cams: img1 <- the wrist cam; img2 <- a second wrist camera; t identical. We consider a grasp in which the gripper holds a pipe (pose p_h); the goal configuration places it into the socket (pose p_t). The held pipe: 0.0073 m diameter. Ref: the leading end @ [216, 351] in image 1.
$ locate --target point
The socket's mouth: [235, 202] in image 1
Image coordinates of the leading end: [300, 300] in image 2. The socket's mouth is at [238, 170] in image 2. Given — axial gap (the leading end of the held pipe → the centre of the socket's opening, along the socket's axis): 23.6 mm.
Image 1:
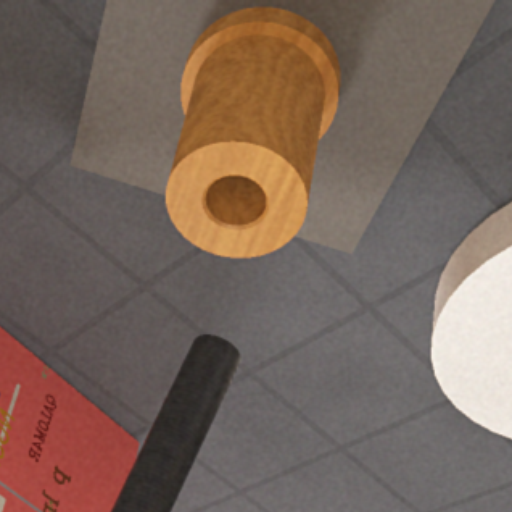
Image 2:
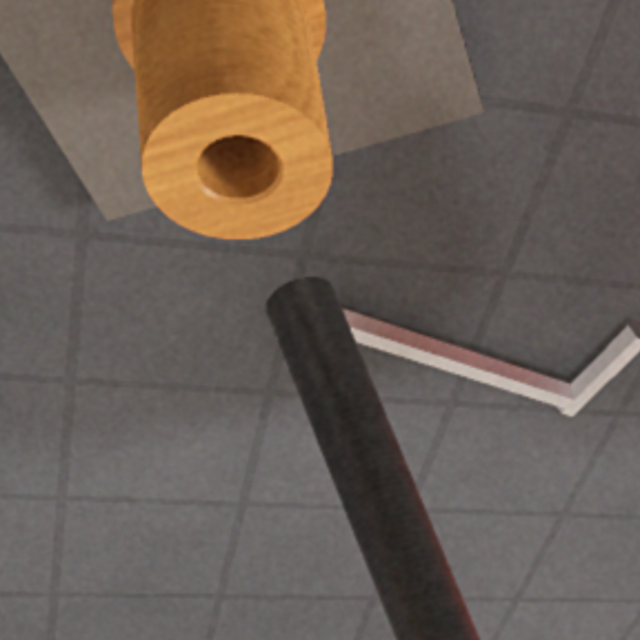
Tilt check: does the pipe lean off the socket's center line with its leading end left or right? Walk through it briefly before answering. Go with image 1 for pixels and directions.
Leading end at [216, 351]
20 mm back along its center line: [161, 467]
If it were straight, that would be at [193, 464]
The difference has a component of 30.6 px left
At about 7.5 px/mm, that's 30.6 / 7.5 = 4.1 mm
Its tail end leans asin(4.1 / 20) = 12° that way, so its leading end points right
Answer: Right

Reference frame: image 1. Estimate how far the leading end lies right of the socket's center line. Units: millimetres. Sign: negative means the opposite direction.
+1.8

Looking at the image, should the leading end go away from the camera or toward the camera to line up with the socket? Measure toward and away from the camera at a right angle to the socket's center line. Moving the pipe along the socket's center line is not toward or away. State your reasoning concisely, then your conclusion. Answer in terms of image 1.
Image 1: leading end at [216, 351], socket at [235, 202]
Image 2: leading end at [300, 300], socket at [238, 170]
Let g be the gap along the axis, d the offset away from image 1's camera, and s the offset to the right in image 1
s ≈ 1.8 mm
In image 1 it looks 19.8 mm out along the axis: 0.65 g + 0.76 d - 0.01 s = 19.8
In image 2 it looks 12.9 mm out along the axis: 0.67 g - 0.31 d - 0.67 s = 12.9
Solving: g = 23.7 mm, d = 5.8 mm
Answer: Toward

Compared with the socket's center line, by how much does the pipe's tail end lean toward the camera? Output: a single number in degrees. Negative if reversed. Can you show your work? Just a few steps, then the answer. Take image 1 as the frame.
If it were straight, the pipe would be seen about 48° from end-on
It's seen about 57° from end-on
Its tail end leans 57 - 48 = 9° away from the camera, so its leading end points toward the camera
Answer: -9
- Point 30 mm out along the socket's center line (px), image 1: [202, 355]
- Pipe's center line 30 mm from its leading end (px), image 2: [401, 551]
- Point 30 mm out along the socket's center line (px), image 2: [263, 378]
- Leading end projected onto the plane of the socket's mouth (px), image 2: [277, 138]
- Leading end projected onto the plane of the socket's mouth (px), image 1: [240, 235]
